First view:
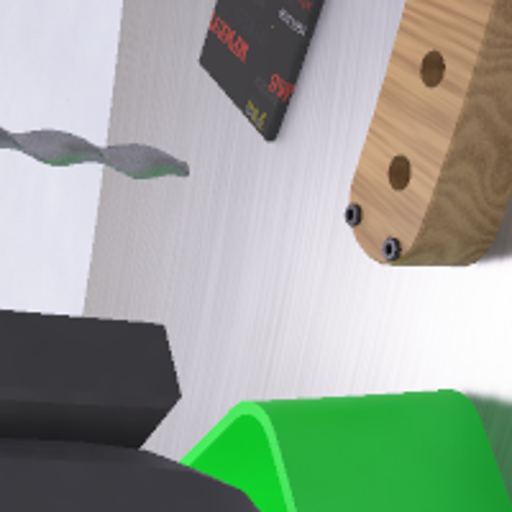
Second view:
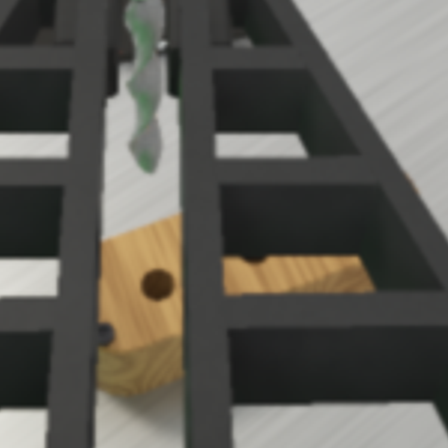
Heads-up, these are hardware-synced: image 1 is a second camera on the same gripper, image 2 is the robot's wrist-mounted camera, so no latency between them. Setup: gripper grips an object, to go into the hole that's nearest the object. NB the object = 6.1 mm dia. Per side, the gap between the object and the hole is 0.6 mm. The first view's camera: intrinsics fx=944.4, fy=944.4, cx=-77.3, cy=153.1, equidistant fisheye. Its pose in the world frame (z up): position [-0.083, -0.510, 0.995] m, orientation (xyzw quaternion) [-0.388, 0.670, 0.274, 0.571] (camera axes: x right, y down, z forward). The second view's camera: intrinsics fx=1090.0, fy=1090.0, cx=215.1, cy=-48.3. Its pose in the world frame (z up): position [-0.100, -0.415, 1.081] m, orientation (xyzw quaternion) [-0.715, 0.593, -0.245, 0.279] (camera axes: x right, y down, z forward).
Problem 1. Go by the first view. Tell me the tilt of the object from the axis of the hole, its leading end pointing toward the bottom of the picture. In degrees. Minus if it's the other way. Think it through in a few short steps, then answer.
Leading end at [183, 169]
30 mm back along its center line: [20, 142]
If it were straight, that would be at [20, 156]
The difference has a component of 14.0 px toward the top of the picture
At about 6.05 px/mm, that's 14.0 / 6.05 = 2.3 mm
Its rear end leans asin(2.3 / 30) = 4° that way, so its leading end points toward the bottom of the picture
Answer: 4
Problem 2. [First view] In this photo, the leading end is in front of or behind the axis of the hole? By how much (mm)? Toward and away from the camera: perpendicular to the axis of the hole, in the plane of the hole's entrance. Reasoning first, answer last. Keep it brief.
The first view: leading end at [183, 169], hole at [399, 172]
The second view: leading end at [144, 162], hole at [157, 284]
Let g be the gap along the axis, d the offset away from the first view's camera, and s the offset downward in the first view
s ≈ 2.7 mm
In the first view it looks 37.9 mm out along the axis: 0.76 g + 0.65 d - 0.01 s = 37.9
In the second view it looks -1.5 mm across the axis (right is positive): -0.65 d - 0.76 s = -1.5
Solving: g = 50.6 mm, d = -0.8 mm
Answer: in front, 0.8 mm
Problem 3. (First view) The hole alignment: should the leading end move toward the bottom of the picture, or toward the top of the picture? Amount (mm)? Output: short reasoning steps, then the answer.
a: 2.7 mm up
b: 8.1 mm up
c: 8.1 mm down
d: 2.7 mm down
Leading end at [183, 169], hole at [399, 172]
Gap along the axis ≈ 50.4 mm
Pushed straight in, it lands at [401, 186]
Its miss has a component of 13.4 px toward the bottom of the picture
Scale that way ≈ 5.04 px/mm
Offset = 13.4 / 5.04 = 2.7 mm
Answer: a
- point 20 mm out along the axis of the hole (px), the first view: [321, 165]
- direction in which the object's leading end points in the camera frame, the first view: [0.98, 0.15, 0.15]
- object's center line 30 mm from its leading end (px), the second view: [144, 42]
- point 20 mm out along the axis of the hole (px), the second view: [156, 236]
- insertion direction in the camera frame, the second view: [-0.02, 0.69, 0.72]
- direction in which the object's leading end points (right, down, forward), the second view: [-0.04, 0.75, 0.66]
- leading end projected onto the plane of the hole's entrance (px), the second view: [151, 295]
